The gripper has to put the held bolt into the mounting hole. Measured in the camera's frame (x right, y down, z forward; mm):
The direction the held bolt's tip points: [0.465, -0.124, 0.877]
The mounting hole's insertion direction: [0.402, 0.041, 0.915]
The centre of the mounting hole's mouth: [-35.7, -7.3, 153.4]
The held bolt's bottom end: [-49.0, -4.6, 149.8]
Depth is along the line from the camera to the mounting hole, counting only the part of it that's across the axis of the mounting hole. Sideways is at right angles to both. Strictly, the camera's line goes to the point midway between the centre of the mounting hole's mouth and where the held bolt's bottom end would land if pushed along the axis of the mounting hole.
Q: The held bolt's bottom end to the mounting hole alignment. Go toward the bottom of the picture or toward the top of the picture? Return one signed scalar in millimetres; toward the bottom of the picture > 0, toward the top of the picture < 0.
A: -4.2
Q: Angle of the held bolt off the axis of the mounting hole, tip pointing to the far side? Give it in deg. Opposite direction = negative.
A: -3
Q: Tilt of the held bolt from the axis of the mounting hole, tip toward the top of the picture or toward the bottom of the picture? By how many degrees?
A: 10 deg up
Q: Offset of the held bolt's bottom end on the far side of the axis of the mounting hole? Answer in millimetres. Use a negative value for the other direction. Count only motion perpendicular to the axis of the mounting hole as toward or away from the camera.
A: 10.3
